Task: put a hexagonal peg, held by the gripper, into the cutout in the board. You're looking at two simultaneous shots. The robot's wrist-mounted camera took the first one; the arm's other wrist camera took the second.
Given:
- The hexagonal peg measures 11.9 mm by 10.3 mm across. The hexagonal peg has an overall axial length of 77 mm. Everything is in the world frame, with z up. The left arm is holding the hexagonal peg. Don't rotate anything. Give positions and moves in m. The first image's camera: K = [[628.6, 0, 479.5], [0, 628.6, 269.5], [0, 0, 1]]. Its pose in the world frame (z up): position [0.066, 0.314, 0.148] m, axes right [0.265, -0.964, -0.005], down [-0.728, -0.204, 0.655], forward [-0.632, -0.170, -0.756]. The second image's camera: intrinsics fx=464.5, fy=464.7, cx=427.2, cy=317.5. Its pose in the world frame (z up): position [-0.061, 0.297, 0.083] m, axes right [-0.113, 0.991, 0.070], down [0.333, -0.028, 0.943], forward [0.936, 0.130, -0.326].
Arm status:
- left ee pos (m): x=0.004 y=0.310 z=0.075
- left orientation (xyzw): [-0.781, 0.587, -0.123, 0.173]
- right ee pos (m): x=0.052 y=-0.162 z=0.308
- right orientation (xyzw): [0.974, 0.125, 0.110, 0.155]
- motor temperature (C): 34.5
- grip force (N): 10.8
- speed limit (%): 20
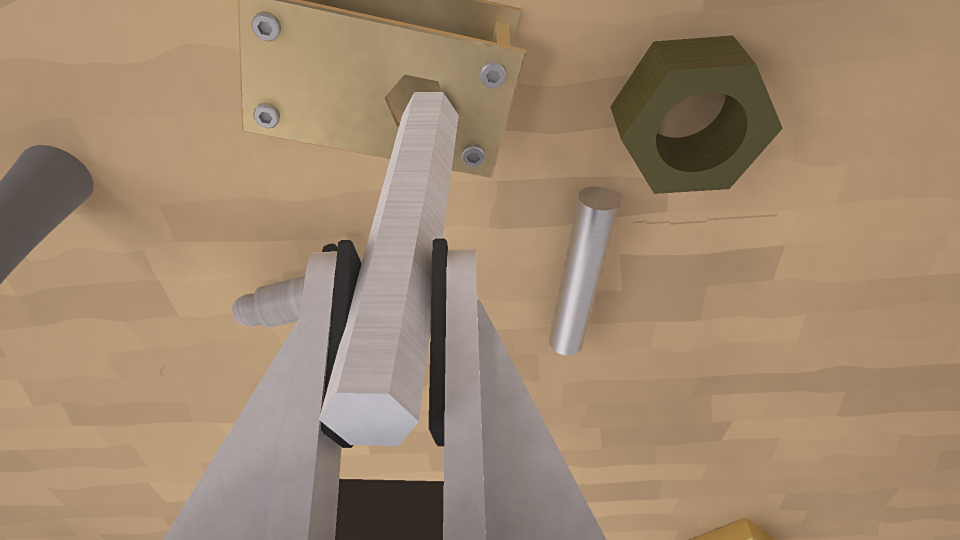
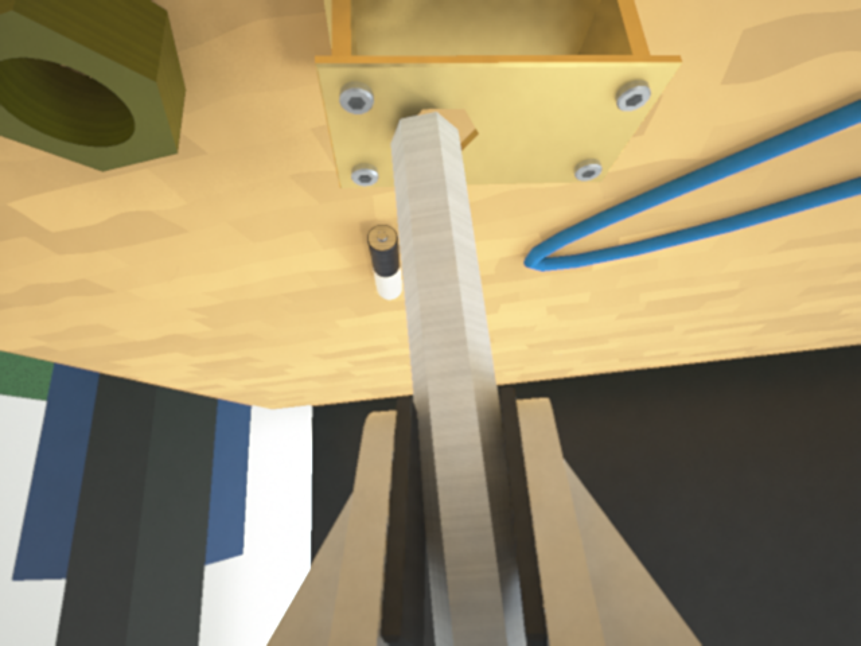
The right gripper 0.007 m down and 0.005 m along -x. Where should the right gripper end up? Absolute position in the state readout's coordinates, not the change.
x=0.047 y=-0.162 z=0.301
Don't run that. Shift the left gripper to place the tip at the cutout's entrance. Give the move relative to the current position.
x=0.001 y=0.003 z=-0.001
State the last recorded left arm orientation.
[-0.781, 0.587, -0.123, 0.173]
